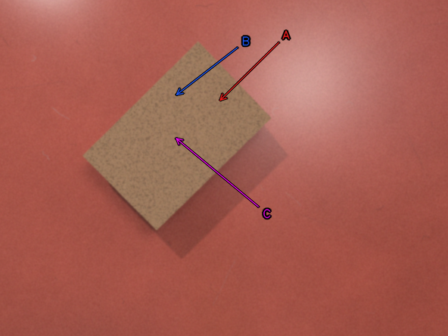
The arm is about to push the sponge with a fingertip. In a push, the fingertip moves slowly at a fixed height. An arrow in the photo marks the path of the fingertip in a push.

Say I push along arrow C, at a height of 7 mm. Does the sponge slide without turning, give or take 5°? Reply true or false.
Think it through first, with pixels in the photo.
The push goes from (258, 206) to (176, 138).
In the photo, it goes mostly left.
The center of mass is at (178, 139).
The push's line passes through the center of mass.
Pushing left, through the center of mass, slides it with almost no turn.
Answer: true
